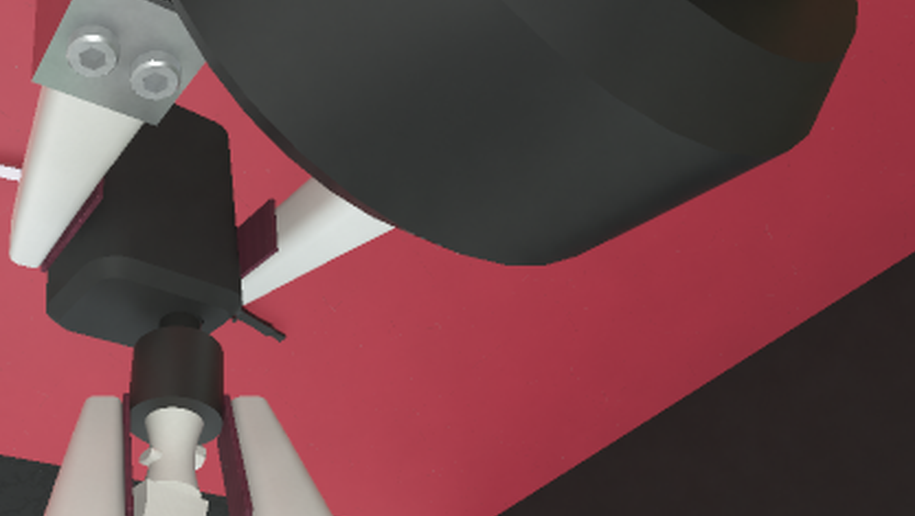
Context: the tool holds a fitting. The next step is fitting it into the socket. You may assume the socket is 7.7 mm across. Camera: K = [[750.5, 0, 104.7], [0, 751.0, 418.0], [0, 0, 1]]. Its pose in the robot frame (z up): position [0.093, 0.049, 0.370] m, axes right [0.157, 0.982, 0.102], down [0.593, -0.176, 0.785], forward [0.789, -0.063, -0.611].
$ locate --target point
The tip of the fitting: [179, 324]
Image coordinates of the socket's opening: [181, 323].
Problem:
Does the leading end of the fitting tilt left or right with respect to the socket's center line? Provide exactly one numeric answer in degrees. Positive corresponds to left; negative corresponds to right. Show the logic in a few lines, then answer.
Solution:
Leading end at [179, 324]
30 mm back along its center line: [171, 477]
If it were straight, that would be at [188, 492]
The difference has a component of 15.8 px left
At about 6.5 px/mm, that's 15.8 / 6.5 = 2.4 mm
Its back end leans asin(2.4 / 30) = 5° that way, so its leading end points right
Final answer: -5
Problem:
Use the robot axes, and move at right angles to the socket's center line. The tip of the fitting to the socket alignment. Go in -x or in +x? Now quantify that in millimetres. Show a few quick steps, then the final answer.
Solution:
Move right ≈ 0.3 mm, along [0.04, 0.99, 0.13]
Move away from the camera ≈ 2.0 mm, along [0.97, -0.01, -0.26]
x: 0.3 × 0.04 + 2.0 × 0.97 = 2.0 mm
Final answer: +x, 2.0 mm
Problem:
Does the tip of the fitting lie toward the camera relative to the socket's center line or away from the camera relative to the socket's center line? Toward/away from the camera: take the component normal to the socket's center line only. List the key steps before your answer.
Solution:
Leading end at [179, 324], socket at [181, 323]
Gap along the axis ≈ 1.3 mm
Pushed straight in, it lands at [179, 317]
Its miss has a component of 5.6 px toward the camera
Scale that way ≈ 2.82 px/mm
Offset = 5.6 / 2.82 = 2.0 mm
Final answer: toward
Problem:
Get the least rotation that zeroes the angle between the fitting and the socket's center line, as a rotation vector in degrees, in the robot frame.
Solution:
[-4, 11, 3]
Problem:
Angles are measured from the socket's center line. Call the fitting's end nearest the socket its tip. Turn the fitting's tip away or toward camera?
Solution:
toward
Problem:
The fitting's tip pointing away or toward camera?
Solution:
away
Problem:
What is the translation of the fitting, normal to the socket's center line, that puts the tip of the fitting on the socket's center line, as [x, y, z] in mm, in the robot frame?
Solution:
[1.9, 0.3, -0.5]
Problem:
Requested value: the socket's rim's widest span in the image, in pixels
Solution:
44 px
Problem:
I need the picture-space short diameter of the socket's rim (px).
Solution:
21 px
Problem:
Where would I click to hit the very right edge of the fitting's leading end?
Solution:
[200, 324]
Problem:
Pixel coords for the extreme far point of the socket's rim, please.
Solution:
[182, 333]
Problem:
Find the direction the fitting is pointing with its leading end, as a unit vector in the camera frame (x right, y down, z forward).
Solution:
[0.10, -0.84, 0.54]
